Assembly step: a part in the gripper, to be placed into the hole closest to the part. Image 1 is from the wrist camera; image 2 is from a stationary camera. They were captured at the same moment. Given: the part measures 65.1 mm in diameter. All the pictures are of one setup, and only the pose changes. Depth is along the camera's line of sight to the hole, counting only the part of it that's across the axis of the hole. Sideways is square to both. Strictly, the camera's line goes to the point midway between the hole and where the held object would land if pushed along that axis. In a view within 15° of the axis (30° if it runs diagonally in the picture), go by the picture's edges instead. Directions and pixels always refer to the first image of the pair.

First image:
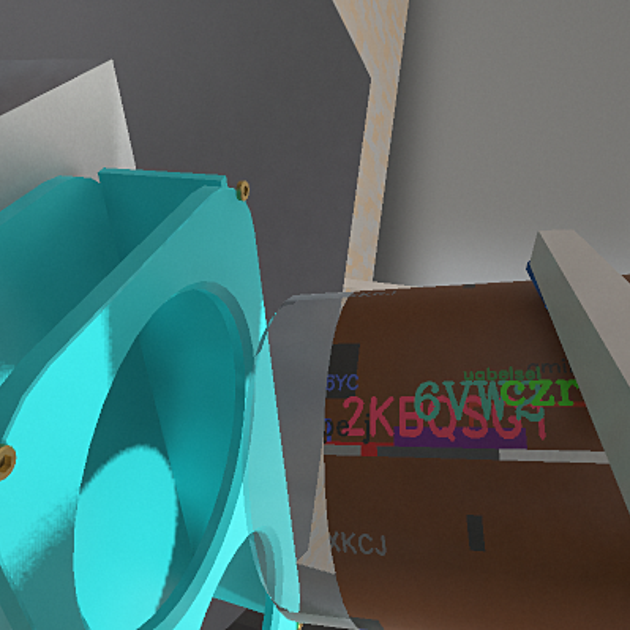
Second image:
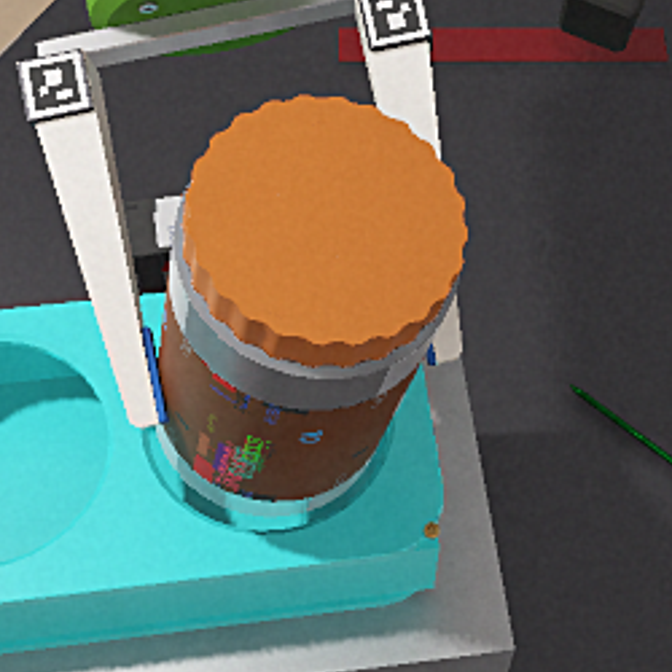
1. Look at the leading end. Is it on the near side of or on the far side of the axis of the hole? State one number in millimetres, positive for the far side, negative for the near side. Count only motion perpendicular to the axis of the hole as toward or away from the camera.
6
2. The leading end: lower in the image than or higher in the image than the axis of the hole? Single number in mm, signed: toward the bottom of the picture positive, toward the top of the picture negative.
-7

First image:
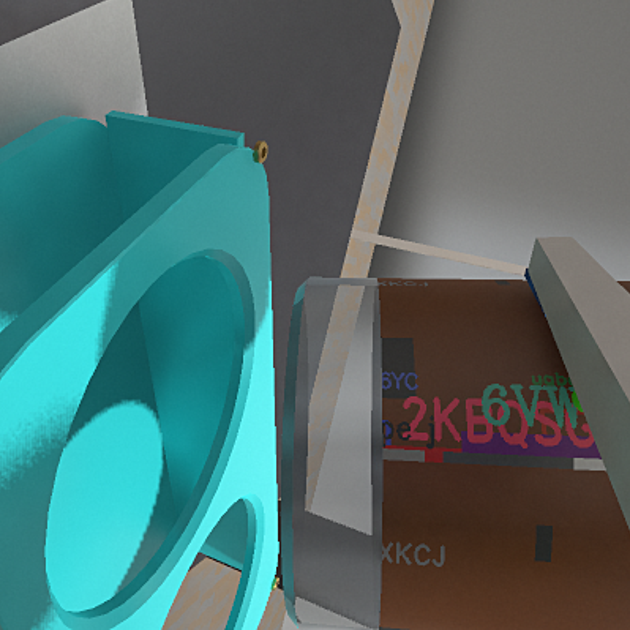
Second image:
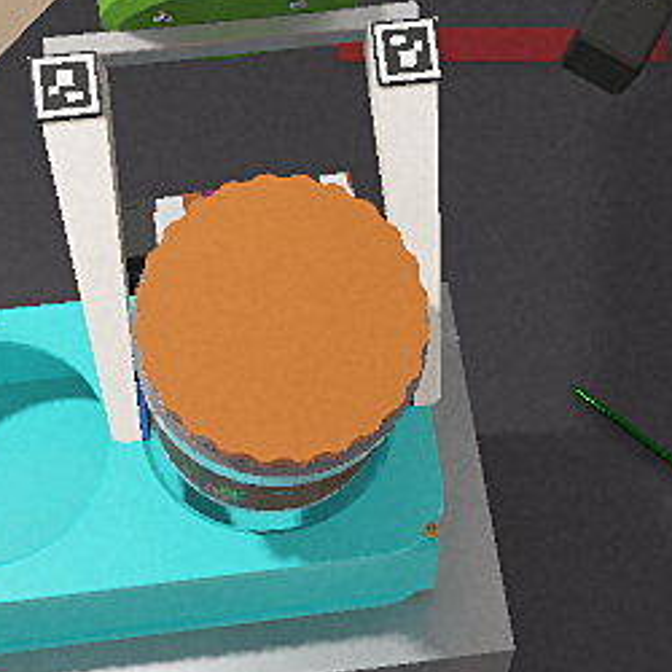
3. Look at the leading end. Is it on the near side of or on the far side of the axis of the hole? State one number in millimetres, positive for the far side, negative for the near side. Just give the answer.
4
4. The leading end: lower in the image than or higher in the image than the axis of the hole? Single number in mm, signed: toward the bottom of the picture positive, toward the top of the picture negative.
-6
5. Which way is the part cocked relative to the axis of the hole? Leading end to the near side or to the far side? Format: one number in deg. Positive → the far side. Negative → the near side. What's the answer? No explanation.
-8.4

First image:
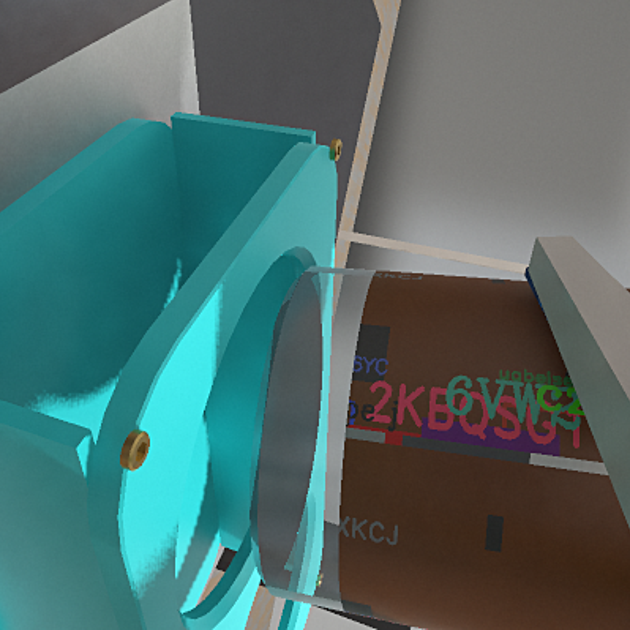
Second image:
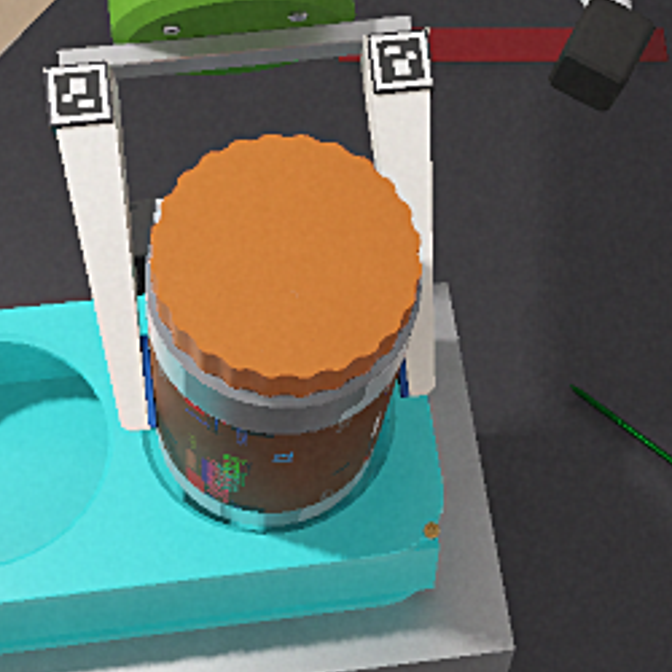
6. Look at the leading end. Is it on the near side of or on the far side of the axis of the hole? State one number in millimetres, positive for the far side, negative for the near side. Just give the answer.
3
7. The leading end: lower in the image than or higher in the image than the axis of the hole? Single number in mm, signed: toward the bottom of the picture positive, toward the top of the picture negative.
-3
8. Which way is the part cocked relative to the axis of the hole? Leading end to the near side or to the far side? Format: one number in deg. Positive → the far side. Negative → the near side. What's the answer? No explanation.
-0.4

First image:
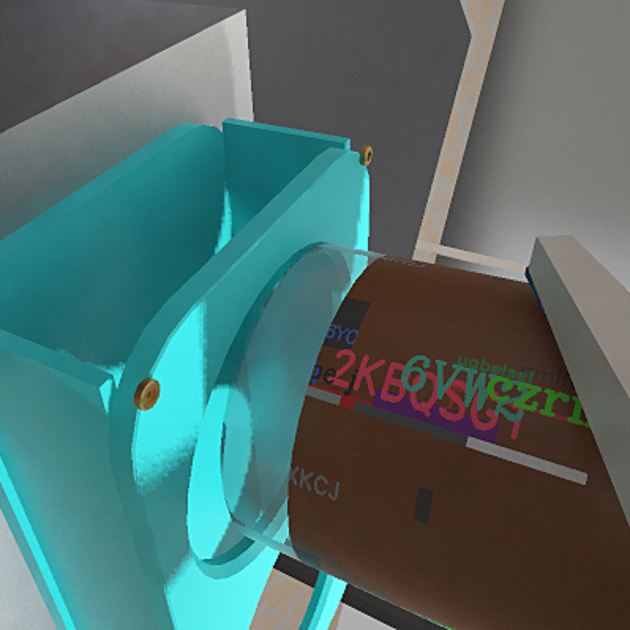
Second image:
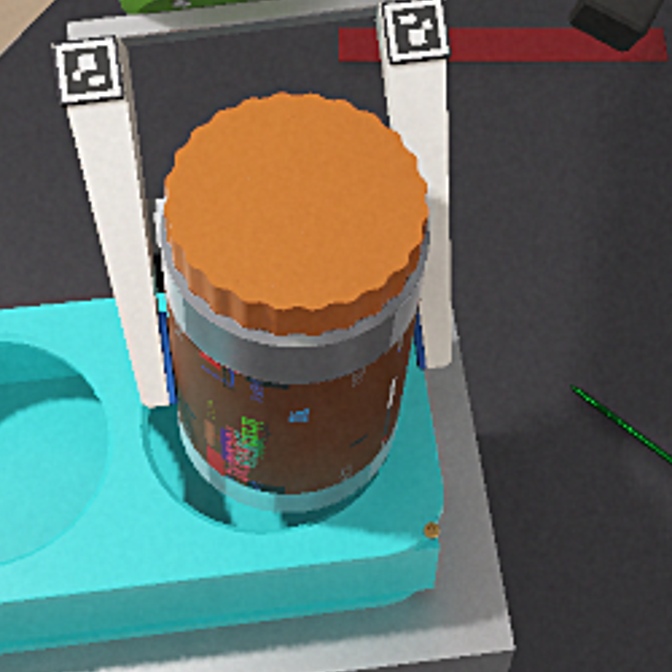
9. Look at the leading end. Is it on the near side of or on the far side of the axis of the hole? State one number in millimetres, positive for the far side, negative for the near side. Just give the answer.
-3
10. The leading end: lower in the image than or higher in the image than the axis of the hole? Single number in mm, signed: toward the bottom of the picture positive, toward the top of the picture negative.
-5
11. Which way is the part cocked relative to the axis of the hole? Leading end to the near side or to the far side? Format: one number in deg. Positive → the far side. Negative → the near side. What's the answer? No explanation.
2.6
